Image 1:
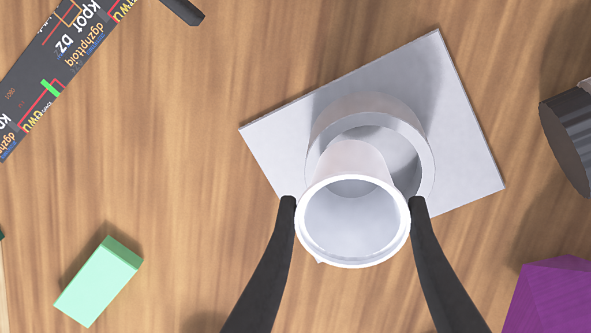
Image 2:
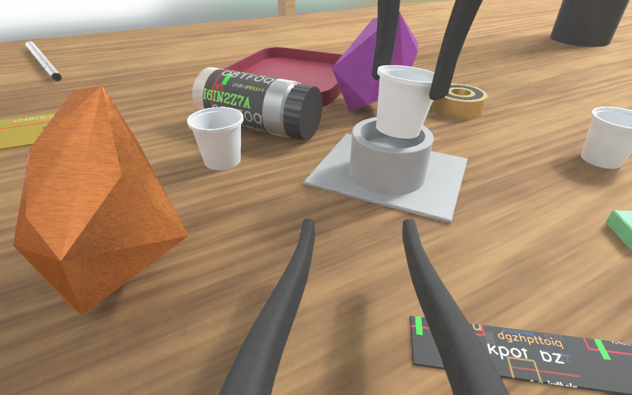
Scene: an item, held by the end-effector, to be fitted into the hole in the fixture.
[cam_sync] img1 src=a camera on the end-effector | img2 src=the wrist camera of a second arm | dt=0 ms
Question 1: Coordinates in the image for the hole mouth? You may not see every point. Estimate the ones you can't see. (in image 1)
(369,174)
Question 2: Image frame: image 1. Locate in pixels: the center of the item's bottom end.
(351,170)
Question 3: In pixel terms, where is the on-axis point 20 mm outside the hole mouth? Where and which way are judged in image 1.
(371,201)
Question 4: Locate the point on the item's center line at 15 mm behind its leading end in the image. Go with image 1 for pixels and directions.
(351,195)
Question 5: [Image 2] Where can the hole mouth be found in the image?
(392,132)
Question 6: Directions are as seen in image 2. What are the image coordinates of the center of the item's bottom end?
(397,130)
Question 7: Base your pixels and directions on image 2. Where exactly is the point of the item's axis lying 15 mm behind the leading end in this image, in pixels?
(403,102)
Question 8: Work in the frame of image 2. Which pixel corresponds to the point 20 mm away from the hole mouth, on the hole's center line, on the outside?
(397,98)
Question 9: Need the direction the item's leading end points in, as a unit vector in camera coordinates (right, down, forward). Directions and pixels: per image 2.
[-0.11, 0.84, 0.52]
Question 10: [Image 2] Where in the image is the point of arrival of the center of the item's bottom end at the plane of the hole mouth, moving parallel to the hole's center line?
(396,139)
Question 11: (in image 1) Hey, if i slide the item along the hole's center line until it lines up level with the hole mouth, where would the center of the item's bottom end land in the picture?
(351,163)
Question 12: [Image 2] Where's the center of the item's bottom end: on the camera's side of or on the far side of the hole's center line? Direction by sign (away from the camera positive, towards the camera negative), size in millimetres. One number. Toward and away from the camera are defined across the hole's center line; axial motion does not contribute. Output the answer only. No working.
-7.0
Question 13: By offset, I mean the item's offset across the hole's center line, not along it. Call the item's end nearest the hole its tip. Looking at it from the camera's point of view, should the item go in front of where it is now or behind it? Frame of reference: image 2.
behind
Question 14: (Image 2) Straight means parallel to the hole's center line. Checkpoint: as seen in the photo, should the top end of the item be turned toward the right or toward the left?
left
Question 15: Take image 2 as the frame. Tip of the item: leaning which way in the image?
Left
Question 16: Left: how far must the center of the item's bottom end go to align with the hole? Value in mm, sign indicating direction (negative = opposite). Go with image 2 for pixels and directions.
2.4
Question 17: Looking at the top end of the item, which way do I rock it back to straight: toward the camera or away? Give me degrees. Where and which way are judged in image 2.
Toward the camera, 6°
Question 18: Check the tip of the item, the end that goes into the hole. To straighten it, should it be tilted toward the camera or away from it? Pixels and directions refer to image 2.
Away from it
